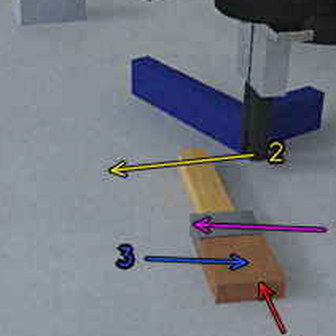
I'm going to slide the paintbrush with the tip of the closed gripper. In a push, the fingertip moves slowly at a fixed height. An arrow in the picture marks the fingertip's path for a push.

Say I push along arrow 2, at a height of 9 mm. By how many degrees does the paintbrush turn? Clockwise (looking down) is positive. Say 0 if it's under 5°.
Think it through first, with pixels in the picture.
The push goes from (253, 155) to (111, 170).
In the picture, it goes mostly left.
The center of mass is at (221, 224).
The push's line passes above the center of mass.
Pushing left, above the center of mass, turns it counterclockwise.
Answer: -38
